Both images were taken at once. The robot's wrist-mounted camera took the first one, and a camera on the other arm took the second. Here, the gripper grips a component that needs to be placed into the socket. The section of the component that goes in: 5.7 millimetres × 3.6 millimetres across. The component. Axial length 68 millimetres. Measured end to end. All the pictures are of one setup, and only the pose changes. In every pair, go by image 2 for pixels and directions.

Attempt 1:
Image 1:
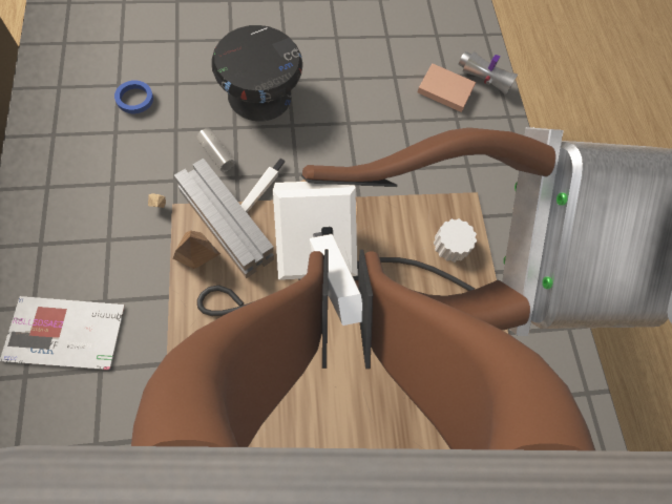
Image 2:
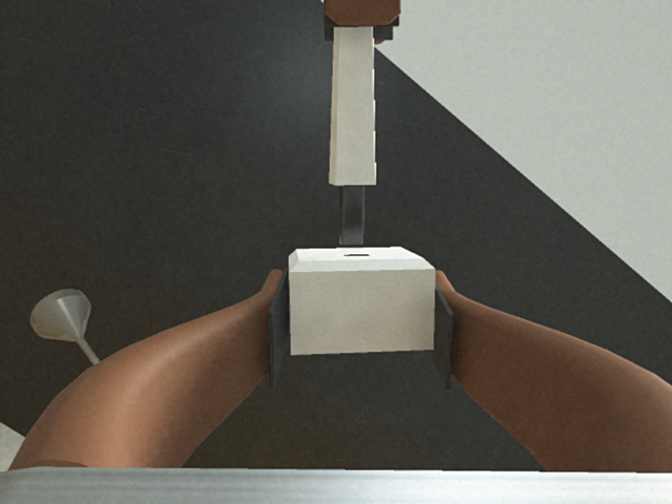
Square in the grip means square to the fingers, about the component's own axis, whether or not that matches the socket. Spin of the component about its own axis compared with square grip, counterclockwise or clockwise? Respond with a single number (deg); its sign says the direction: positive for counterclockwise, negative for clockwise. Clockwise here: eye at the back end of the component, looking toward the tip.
10
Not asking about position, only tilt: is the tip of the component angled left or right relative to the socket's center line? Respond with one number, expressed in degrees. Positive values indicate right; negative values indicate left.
-1
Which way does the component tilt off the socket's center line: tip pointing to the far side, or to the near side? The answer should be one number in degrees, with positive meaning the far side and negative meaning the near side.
5
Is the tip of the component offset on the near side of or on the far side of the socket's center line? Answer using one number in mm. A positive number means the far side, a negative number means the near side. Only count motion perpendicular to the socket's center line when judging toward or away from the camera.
3.2
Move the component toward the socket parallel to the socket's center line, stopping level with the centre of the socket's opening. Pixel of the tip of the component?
(351, 253)
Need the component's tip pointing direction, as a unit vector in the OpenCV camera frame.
[0.00, 0.98, 0.17]
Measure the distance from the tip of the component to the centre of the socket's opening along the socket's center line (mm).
2.6 mm

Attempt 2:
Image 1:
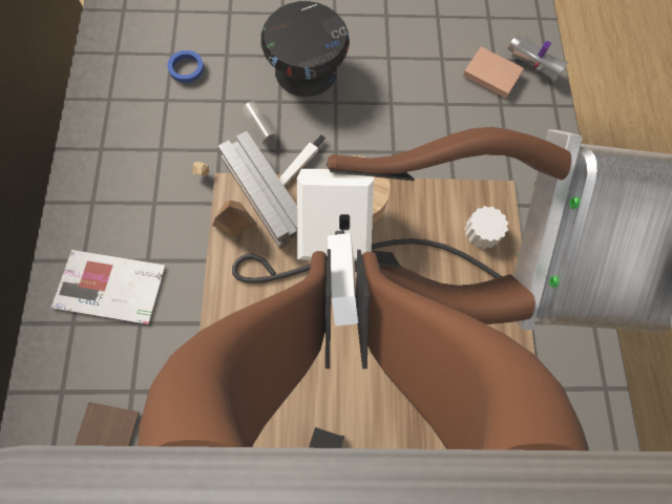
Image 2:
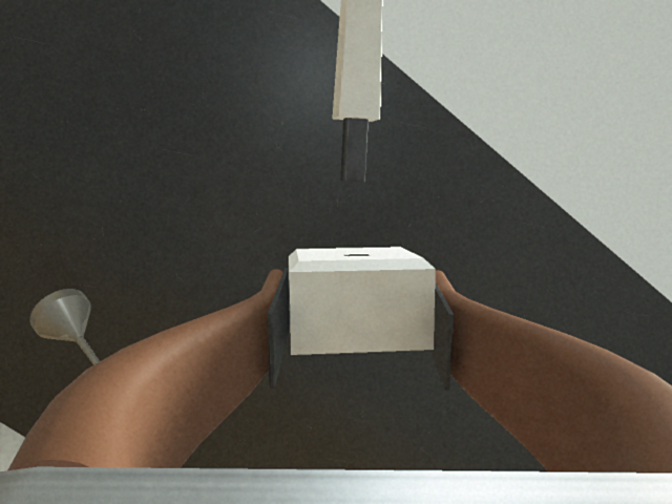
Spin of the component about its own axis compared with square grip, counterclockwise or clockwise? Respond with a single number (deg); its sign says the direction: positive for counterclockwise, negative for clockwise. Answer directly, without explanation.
8
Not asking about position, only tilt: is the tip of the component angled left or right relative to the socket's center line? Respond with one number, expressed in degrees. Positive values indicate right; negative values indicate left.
-3
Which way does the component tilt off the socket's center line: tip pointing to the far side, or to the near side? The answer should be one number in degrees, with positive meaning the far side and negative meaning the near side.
2
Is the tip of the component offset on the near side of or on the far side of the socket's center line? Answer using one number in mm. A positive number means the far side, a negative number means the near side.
1.2
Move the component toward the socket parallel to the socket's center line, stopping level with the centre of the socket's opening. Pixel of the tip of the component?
(353, 254)
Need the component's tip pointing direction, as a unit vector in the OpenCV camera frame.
[-0.04, 0.99, 0.13]
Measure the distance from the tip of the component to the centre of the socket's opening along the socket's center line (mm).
18.2 mm

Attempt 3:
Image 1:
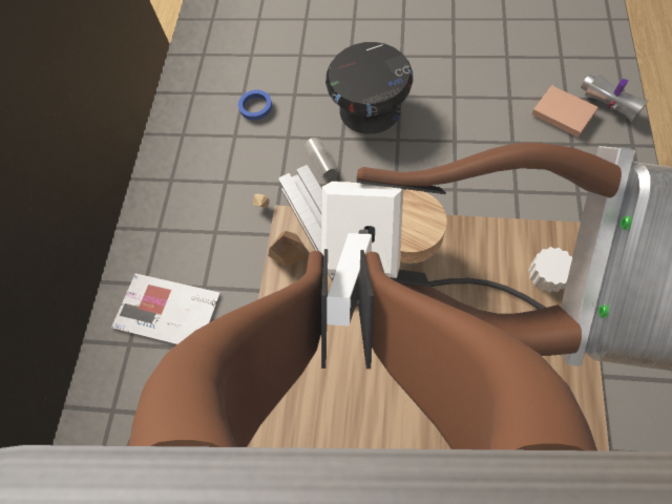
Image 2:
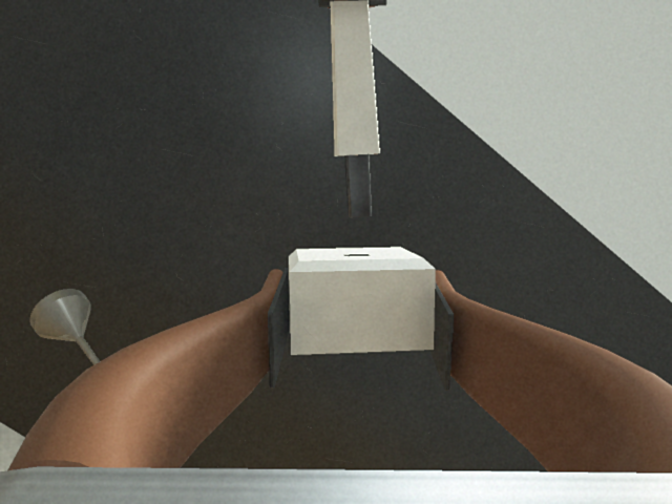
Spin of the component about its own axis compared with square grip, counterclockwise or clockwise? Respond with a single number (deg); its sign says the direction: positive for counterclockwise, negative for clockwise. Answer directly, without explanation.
0
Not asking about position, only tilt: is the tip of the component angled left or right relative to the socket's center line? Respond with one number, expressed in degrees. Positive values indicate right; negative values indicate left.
3
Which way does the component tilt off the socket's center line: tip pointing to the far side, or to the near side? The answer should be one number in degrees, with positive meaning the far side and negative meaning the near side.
3
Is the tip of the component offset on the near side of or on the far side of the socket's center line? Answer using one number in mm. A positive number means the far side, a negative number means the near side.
1.0
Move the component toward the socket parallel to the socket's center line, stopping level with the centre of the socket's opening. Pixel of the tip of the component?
(360, 254)
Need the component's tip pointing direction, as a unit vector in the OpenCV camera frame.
[0.06, 0.99, 0.14]
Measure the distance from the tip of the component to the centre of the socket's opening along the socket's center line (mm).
9.5 mm

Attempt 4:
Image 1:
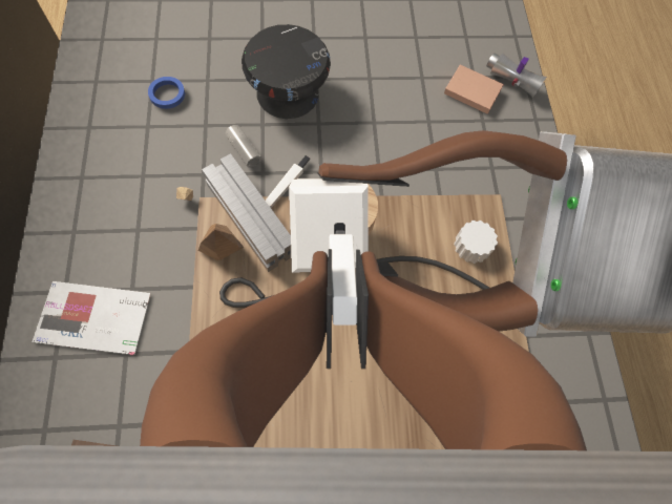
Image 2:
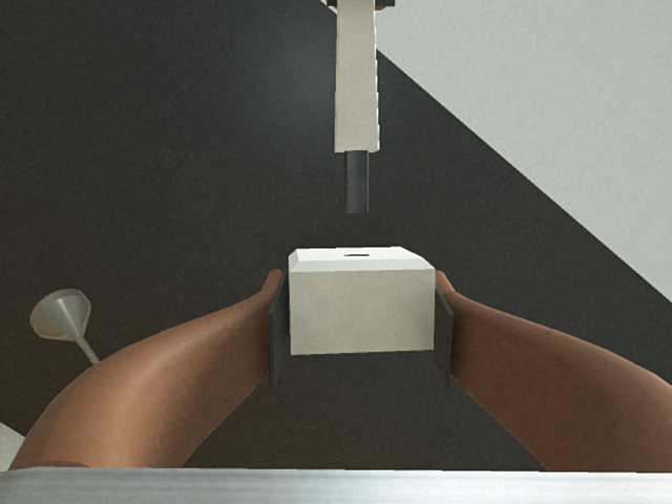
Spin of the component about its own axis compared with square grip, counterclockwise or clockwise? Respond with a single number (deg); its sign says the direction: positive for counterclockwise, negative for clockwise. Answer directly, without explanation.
0
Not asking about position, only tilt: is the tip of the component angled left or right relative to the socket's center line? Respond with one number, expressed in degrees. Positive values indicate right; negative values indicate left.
0
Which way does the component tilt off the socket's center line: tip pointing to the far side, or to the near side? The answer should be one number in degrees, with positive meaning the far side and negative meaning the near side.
0
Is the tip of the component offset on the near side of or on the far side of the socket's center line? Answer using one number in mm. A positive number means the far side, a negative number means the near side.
0.0
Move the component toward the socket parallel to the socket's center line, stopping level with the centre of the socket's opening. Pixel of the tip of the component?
(356, 255)
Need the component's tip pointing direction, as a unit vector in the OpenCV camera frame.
[0.01, 1.00, 0.10]
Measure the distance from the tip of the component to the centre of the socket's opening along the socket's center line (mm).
10.4 mm

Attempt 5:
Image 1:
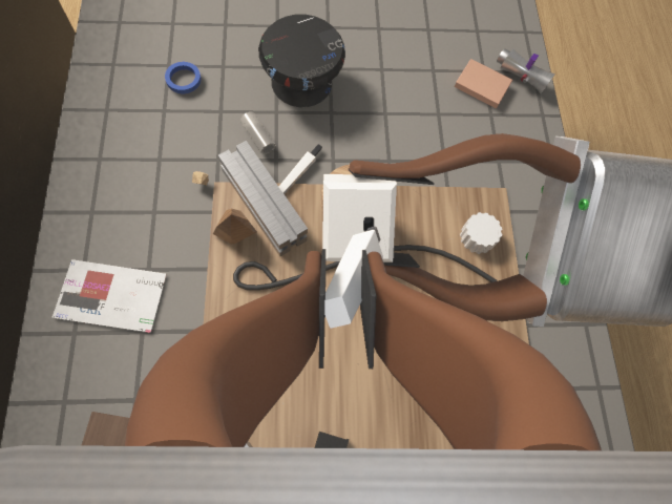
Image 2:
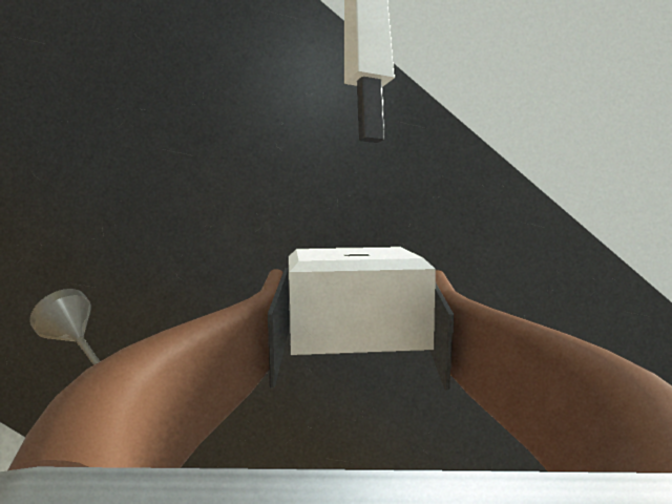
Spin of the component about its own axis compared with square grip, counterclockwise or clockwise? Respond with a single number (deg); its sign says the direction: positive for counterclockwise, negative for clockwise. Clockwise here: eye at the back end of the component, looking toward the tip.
20
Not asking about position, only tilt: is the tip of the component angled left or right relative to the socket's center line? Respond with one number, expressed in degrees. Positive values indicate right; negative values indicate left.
2
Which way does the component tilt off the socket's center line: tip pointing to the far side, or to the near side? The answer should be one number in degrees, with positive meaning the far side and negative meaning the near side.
-12
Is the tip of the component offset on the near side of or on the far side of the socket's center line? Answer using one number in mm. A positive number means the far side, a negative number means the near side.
0.7
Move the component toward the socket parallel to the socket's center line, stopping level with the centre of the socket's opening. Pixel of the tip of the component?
(372, 254)
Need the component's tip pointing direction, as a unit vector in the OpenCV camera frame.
[0.03, 0.99, -0.11]
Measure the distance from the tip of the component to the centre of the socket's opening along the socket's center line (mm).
28.1 mm
